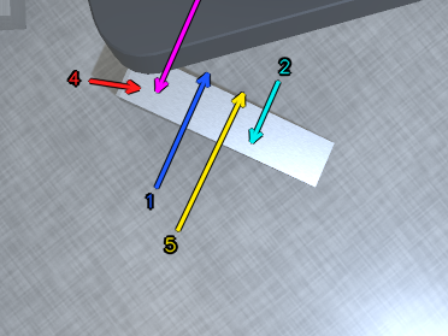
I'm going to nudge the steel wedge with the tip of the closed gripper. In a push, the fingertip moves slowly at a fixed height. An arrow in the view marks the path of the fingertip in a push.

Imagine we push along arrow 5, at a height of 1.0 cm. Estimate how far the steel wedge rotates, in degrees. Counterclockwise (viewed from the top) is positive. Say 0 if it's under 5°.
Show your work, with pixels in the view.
The push goes from (178, 229) to (242, 94).
In the view, it goes mostly up.
The center of mass is at (202, 109).
The push's line passes right of the center of mass.
Pushing up, right of the center of mass, turns it counterclockwise.
Answer: 36
